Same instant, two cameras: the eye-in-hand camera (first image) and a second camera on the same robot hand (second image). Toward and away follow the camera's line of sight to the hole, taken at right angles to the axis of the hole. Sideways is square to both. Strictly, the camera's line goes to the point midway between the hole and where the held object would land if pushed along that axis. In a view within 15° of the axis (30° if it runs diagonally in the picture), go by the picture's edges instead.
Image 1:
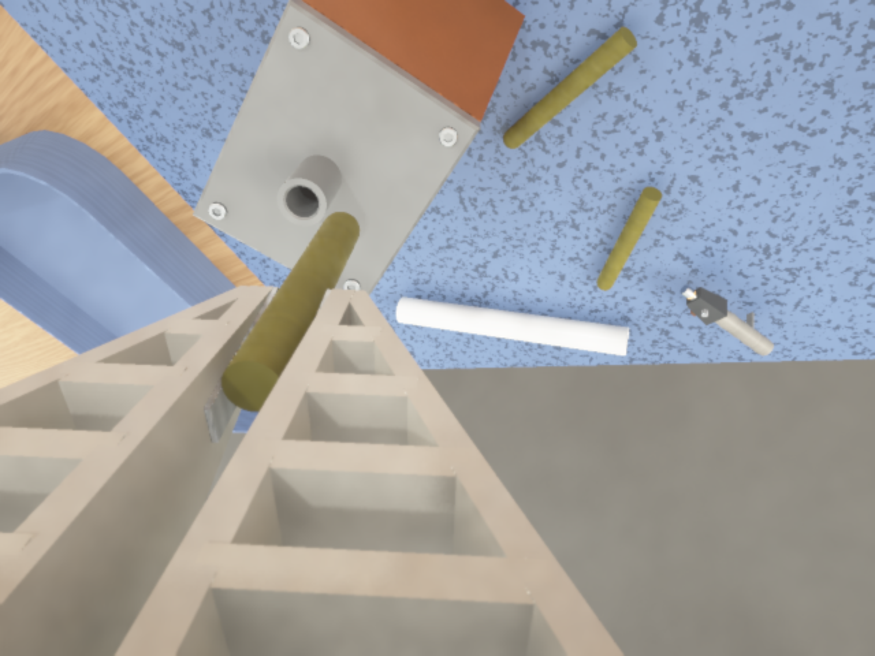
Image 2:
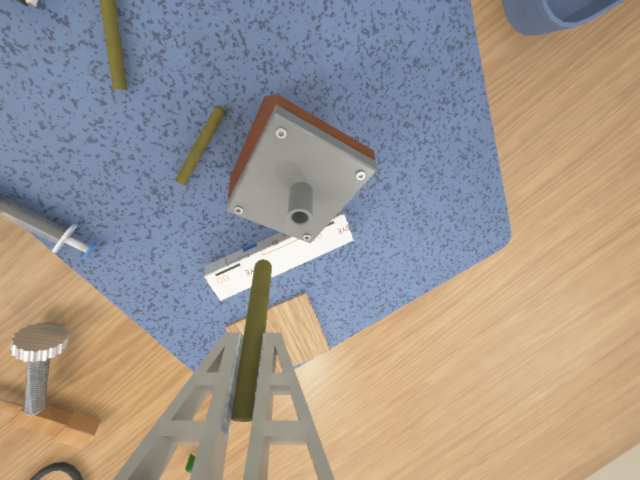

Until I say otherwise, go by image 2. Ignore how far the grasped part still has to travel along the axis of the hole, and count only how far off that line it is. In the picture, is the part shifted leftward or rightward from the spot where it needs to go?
It's shifted leftward.
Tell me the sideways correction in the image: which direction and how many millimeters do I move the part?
Right, 13 mm
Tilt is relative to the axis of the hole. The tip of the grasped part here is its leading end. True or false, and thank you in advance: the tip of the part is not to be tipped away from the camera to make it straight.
False
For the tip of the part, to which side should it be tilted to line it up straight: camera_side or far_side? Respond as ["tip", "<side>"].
["tip", "far_side"]
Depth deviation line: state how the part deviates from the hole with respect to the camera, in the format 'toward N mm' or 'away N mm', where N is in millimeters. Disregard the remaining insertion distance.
away 6 mm
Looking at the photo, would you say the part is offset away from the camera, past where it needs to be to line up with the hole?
Yes
